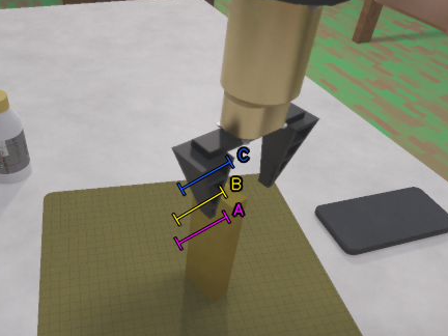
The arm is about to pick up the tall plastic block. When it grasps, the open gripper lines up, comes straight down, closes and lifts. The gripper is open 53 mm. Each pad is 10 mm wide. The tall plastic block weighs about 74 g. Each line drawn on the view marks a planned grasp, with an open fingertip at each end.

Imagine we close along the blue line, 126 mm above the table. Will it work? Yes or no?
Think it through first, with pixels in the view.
Open fingertips: (181, 189) and (230, 161)
Way in: clear.
Between the pads: nothing. They close 5 mm short of it.
Answer: No
